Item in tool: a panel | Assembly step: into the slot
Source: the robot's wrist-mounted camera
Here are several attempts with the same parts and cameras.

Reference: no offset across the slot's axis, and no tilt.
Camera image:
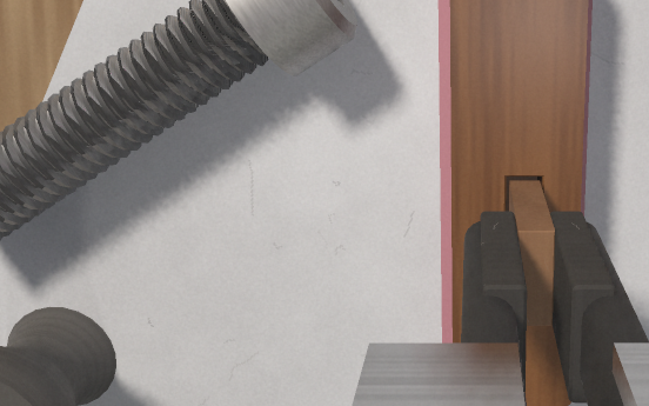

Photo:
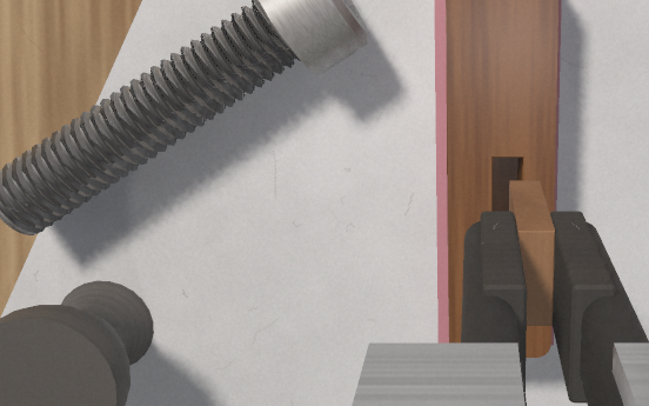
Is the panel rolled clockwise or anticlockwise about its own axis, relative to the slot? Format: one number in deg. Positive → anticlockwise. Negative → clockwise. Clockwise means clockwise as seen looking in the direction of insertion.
0
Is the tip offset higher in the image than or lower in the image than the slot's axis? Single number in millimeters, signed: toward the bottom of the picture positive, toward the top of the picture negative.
-2.7
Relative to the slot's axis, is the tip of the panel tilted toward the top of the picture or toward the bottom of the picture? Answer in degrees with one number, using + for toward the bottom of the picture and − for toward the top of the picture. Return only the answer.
-3
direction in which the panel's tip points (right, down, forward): [0.00, -0.28, 0.96]

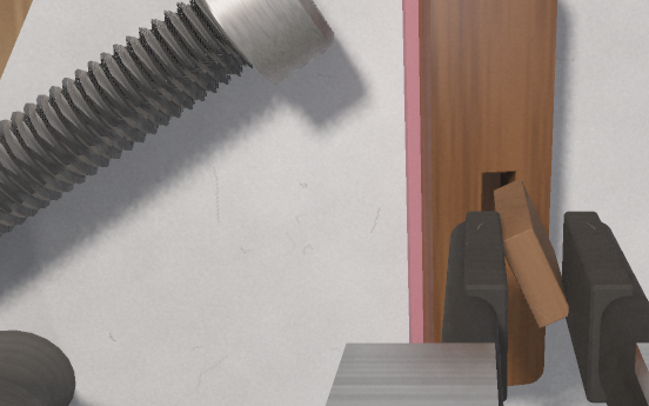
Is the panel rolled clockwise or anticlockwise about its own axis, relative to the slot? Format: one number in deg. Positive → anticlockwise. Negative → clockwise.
25
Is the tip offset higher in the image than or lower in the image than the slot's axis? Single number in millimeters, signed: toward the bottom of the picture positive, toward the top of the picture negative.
-2.7
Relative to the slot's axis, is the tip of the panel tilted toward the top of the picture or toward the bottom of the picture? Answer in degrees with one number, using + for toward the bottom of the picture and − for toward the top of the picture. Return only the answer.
3
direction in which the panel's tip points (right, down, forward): [0.00, -0.28, 0.96]

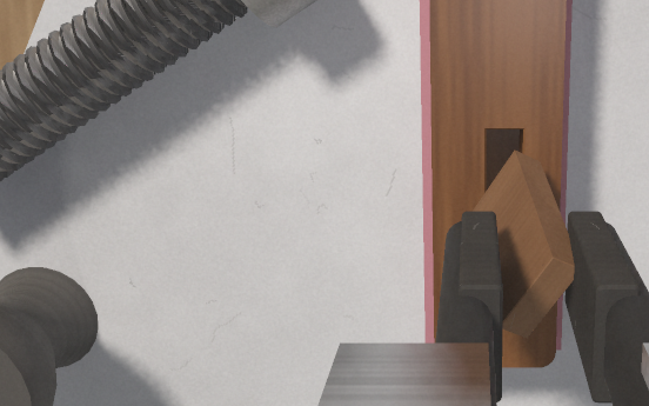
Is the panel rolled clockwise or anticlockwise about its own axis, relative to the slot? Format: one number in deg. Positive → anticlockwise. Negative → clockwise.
-30
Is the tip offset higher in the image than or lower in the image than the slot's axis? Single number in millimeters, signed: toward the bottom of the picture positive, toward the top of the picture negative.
2.2
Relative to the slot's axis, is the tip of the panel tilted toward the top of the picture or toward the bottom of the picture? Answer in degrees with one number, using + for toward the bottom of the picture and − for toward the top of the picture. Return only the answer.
-19
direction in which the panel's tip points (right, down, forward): [-0.14, -0.57, 0.81]
